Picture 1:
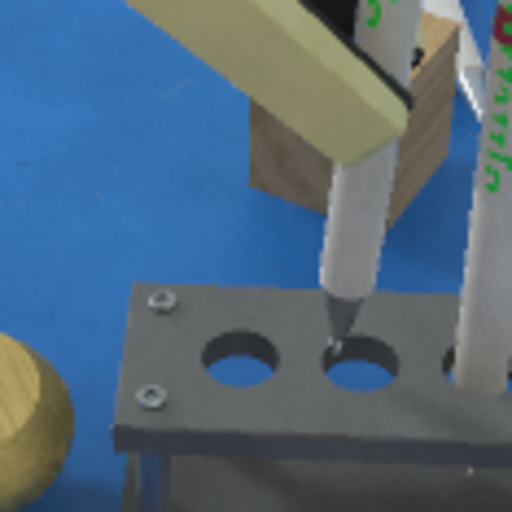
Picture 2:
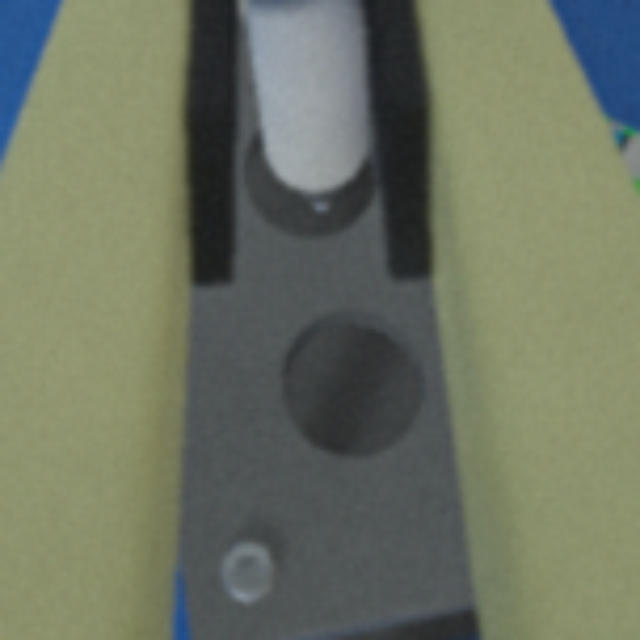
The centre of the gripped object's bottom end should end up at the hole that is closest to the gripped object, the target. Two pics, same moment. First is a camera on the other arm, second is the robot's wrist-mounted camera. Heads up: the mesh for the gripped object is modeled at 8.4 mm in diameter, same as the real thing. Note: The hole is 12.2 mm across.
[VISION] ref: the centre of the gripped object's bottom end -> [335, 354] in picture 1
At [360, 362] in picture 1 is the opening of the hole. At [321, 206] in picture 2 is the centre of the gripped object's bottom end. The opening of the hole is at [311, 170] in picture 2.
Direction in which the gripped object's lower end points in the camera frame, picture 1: [-0.07, 0.82, 0.57]
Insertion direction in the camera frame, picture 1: [0.00, 0.81, 0.58]
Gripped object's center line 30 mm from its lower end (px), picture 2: [309, 66]
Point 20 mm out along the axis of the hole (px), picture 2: [311, 95]
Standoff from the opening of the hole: 1.9 mm
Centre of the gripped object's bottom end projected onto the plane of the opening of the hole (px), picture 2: [321, 212]
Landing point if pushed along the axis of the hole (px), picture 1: [335, 362]
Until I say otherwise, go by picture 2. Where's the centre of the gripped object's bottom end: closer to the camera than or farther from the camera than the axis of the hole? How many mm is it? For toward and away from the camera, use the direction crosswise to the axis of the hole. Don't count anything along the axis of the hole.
Closer, 3.8 mm
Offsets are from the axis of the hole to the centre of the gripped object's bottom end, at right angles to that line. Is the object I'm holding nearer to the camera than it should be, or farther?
It's nearer than it should be.
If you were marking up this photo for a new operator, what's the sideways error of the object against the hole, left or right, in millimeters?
Right, 0.9 mm
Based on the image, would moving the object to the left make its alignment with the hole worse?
No
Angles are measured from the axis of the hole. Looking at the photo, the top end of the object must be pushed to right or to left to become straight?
right
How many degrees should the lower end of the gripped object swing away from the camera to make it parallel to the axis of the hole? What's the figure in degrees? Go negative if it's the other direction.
4
